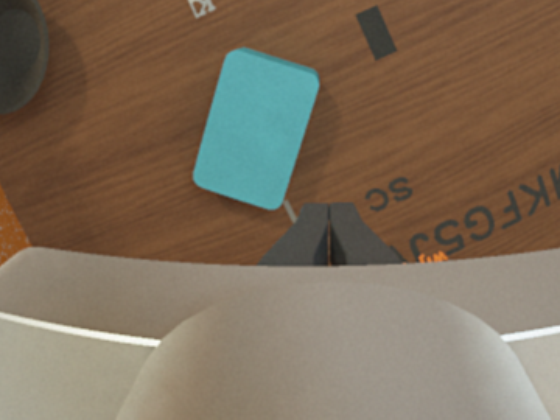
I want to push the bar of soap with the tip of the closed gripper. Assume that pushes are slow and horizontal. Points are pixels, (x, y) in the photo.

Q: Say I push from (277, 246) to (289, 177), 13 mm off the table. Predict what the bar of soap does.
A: It slides, and turns counterclockwise by about 10° (seen from above).
